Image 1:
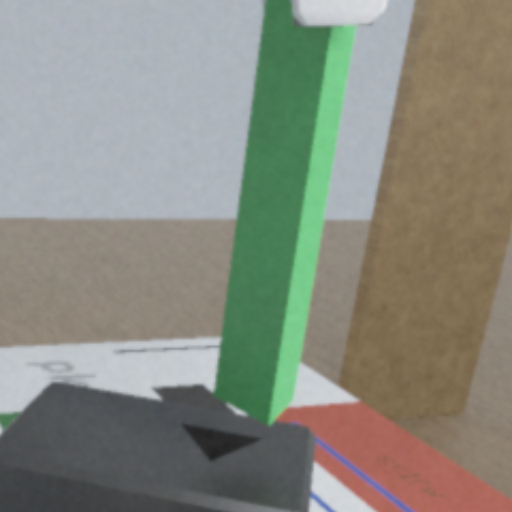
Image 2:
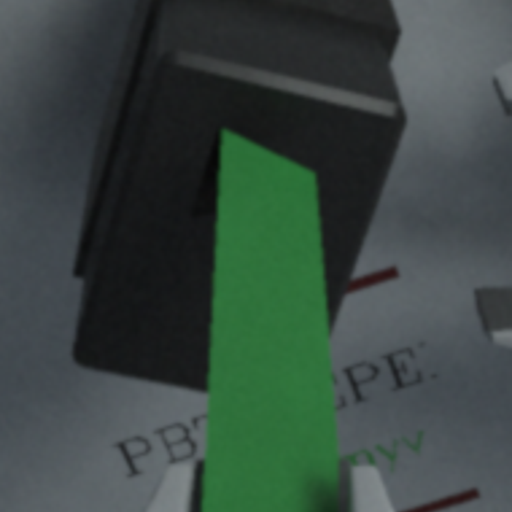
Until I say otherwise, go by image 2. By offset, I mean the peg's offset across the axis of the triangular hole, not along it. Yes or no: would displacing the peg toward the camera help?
No
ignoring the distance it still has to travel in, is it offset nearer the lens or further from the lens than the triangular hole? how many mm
nearer the lens, 5.7 mm
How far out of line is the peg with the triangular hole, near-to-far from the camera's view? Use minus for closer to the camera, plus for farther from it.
-5.7 mm
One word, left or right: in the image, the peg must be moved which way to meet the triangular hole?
left
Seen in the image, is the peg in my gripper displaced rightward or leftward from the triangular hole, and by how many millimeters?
Rightward, 3.2 mm
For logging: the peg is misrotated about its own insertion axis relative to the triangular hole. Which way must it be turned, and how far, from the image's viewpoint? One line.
clockwise 17 degrees
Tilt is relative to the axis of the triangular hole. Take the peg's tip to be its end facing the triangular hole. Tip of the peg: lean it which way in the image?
Left
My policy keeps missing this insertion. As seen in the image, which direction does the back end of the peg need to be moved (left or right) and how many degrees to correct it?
Right, 2 degrees
